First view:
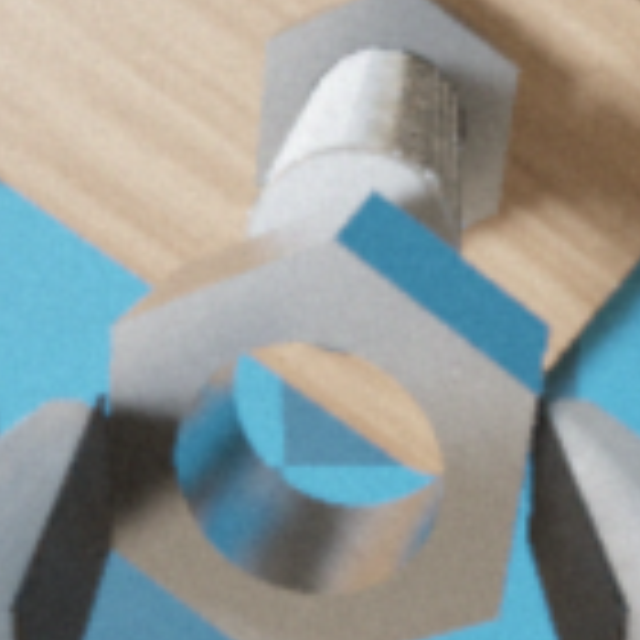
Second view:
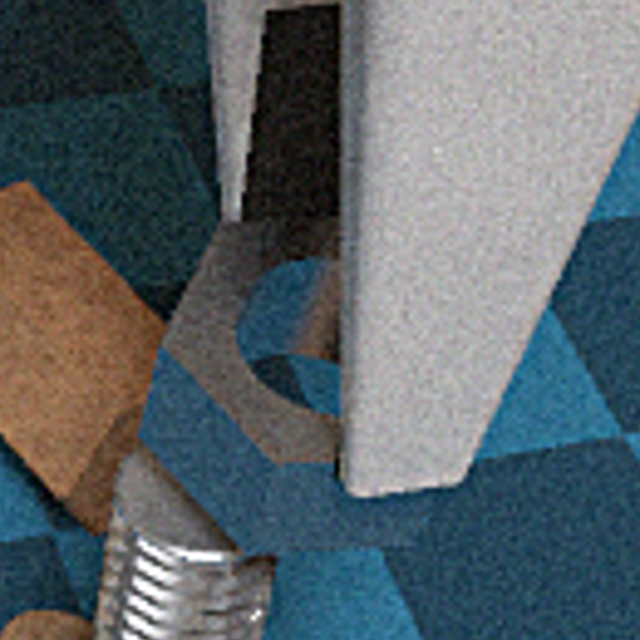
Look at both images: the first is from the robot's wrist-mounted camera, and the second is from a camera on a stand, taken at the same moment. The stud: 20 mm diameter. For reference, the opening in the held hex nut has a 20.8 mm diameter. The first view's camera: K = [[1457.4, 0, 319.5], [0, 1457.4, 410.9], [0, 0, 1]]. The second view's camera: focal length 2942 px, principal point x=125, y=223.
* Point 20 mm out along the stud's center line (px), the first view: x=333, y=321
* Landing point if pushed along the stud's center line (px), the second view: x=292, y=473
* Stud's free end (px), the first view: x=350, y=253
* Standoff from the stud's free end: 7.2 mm
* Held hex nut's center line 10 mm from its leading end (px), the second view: x=319, y=375
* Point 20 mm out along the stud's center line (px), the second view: x=225, y=364
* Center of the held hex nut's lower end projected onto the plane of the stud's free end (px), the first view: x=356, y=368
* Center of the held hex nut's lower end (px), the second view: x=302, y=429
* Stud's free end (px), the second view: x=202, y=490
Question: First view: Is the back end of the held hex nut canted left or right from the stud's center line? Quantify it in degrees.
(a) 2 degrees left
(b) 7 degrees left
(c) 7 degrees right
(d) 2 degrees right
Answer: b
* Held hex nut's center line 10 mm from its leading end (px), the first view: x=326, y=438
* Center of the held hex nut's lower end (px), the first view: x=350, y=395
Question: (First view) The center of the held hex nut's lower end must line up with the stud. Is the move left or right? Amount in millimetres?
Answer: Left, 2.7 mm
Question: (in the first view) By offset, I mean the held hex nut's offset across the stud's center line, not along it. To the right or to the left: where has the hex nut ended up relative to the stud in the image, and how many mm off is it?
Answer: To the right, 2.7 mm
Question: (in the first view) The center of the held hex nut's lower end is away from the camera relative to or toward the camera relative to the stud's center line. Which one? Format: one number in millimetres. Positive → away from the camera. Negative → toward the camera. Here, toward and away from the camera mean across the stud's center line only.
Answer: 10.4
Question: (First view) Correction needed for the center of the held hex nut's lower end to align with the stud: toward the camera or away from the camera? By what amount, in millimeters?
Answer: Toward, 10.4 mm
